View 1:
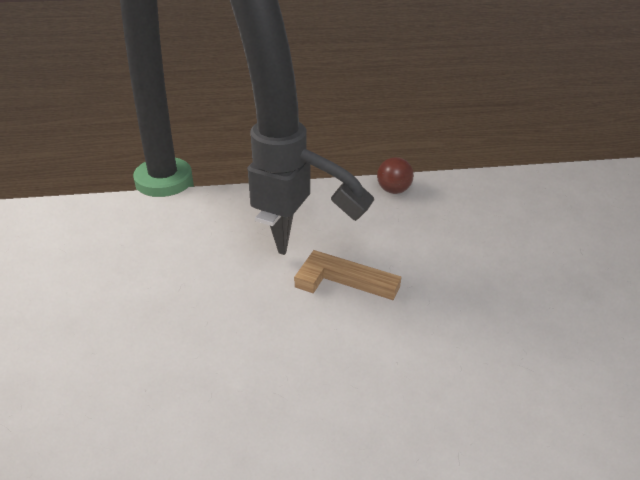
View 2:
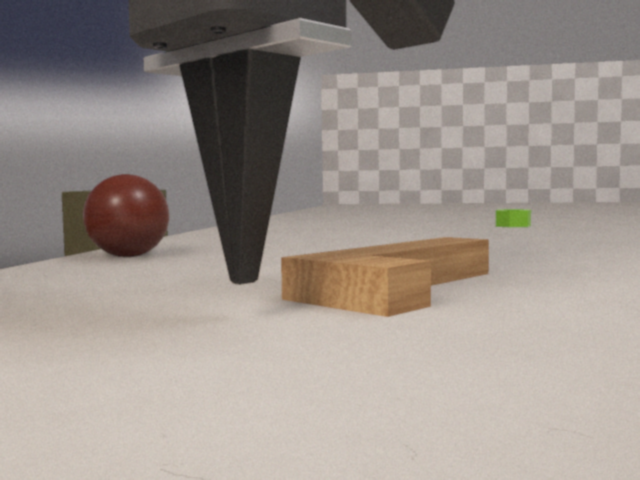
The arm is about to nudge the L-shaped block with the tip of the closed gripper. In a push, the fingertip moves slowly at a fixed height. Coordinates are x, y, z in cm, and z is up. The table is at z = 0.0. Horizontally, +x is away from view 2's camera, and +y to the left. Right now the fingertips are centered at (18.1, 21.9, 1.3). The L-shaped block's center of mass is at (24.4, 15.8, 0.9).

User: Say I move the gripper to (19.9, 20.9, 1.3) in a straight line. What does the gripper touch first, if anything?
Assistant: Nothing
